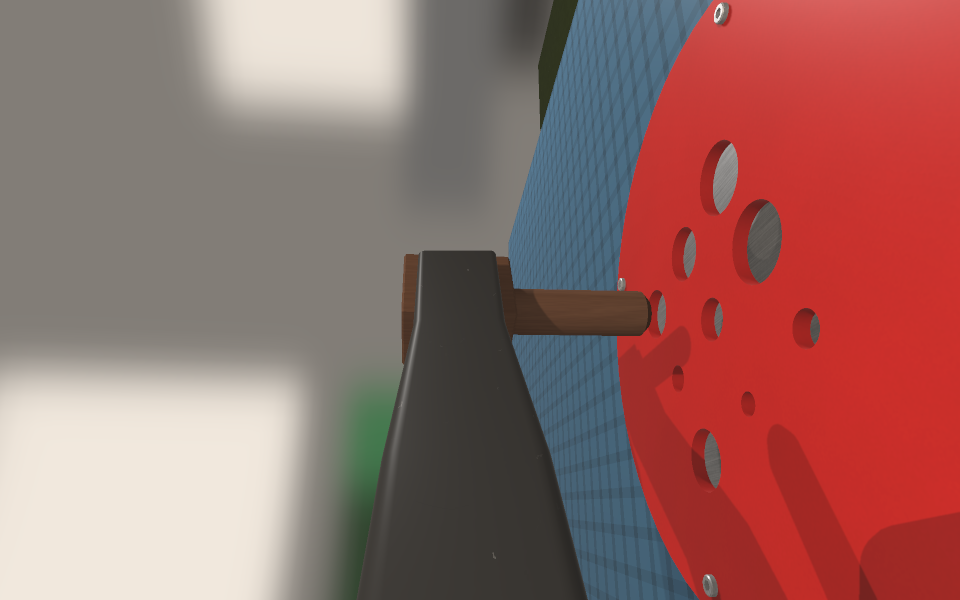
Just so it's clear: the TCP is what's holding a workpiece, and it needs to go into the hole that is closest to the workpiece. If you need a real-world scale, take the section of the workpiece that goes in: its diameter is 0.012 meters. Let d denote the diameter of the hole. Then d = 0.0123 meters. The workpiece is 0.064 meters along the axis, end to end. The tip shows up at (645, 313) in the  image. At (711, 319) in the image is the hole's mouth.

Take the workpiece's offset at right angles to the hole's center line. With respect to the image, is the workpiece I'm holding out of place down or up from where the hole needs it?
up
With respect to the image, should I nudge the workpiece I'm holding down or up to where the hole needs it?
down
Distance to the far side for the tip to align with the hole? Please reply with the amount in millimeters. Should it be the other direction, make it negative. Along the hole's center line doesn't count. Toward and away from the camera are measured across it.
5
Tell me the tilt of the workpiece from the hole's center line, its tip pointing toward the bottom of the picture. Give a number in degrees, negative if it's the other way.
-1
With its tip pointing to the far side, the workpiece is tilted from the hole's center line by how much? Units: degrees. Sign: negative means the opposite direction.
2
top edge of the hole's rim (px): (712, 297)
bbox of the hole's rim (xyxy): [701, 297, 722, 341]
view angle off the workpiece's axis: 67 degrees
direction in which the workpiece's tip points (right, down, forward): [0.99, 0.02, 0.11]
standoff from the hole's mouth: 21 mm
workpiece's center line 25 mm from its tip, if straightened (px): (553, 310)
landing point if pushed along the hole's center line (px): (720, 316)
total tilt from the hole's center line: 2 degrees
